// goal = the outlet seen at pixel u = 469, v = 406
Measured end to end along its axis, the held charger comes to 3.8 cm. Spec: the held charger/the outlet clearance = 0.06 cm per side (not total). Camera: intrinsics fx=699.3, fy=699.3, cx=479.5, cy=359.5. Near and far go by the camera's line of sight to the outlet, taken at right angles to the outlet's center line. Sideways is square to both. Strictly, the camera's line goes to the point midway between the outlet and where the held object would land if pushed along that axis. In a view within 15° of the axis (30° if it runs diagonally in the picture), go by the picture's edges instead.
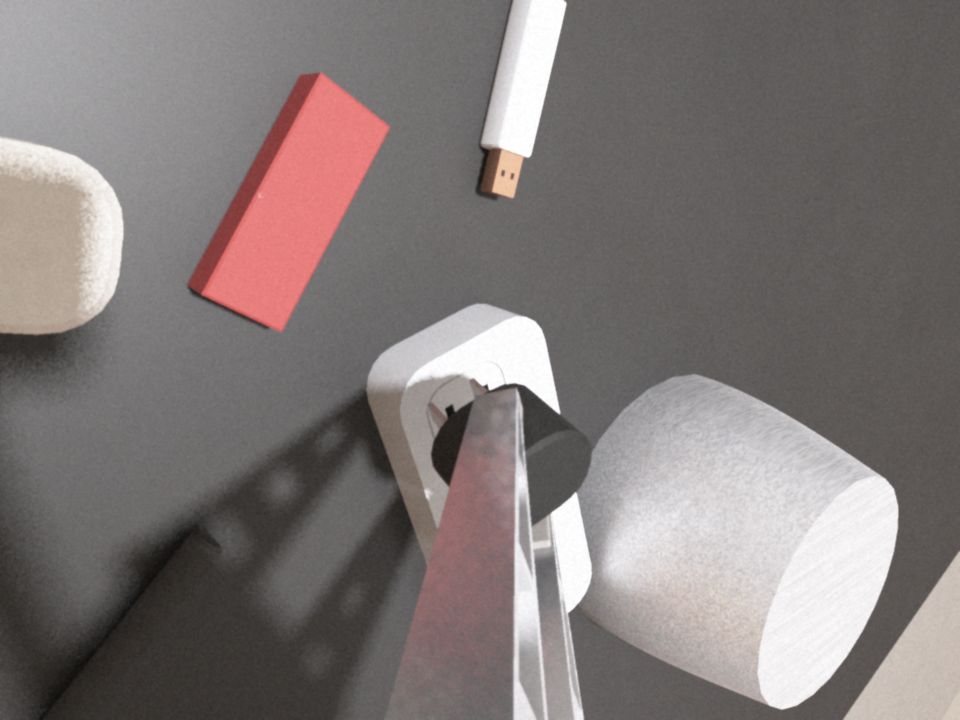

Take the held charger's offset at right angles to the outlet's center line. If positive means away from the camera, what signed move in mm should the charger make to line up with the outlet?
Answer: +16 mm
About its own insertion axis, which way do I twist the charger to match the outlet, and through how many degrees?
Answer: Clockwise, through 7 degrees.
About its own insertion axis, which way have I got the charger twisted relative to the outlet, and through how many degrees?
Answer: Counterclockwise, through 7 degrees.
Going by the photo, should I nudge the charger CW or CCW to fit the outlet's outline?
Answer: Nudge it 7° CW.
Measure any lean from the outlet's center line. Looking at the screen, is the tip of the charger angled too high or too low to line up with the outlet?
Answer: Too high
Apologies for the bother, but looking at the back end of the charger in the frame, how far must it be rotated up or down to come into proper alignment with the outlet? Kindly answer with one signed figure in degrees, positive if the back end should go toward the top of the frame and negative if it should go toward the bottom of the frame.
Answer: +12°
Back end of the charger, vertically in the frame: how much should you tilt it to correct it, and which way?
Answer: 12°, up
